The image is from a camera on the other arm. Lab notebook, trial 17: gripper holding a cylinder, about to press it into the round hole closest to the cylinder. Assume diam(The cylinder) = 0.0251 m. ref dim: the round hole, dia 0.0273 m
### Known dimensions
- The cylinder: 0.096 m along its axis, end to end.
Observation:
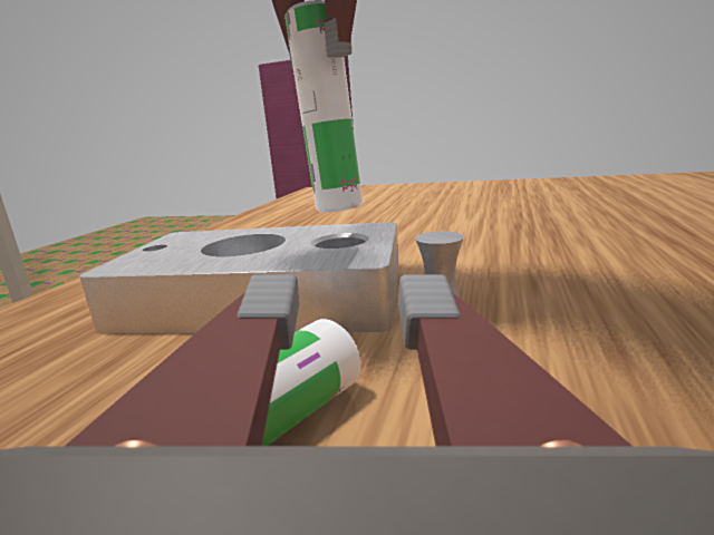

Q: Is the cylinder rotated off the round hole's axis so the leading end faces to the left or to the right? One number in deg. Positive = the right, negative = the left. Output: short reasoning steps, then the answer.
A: Leading end at (339, 208)
50 mm back along its center line: (325, 109)
If it were straight, that would be at (330, 108)
The difference has a component of 5.7 px to the left
At about 2.02 px/mm, that's 5.7 / 2.02 = 2.8 mm
Its tail end leans asin(2.8 / 50) = 3° that way, so its leading end points to the right
Answer: 3
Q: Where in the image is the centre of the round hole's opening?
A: (339, 240)
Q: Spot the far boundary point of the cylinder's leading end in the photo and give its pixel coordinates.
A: (339, 206)
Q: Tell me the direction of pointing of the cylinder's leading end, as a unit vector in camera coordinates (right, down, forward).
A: [0.14, 0.96, 0.25]
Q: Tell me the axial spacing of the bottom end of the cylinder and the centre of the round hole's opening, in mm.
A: 16.5
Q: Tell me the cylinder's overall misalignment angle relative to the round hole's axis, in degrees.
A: 5
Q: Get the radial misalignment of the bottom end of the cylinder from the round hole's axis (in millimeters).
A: 3.0
